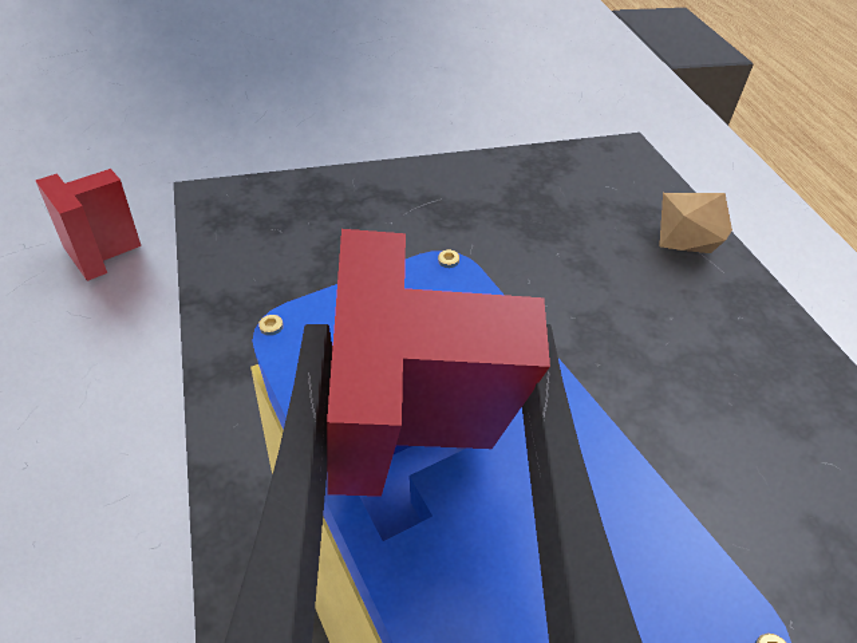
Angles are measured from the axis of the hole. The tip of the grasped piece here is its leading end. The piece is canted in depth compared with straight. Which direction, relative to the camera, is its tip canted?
Away from the camera
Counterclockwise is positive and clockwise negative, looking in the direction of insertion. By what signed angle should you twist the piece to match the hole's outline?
+27°
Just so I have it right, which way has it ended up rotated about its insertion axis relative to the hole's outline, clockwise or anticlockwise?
Clockwise
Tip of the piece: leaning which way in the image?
Left
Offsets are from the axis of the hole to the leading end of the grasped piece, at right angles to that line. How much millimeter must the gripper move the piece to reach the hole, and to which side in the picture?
0.9 mm to the right
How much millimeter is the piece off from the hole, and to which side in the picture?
0.9 mm to the left
